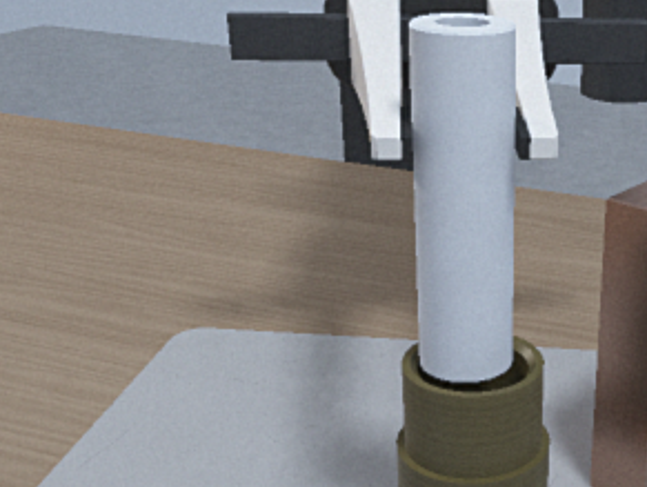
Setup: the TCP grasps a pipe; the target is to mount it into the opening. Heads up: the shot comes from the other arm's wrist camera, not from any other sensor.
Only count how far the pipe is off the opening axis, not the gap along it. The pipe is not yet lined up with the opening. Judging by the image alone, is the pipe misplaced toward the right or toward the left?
Toward the left
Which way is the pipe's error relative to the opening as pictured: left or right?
Left
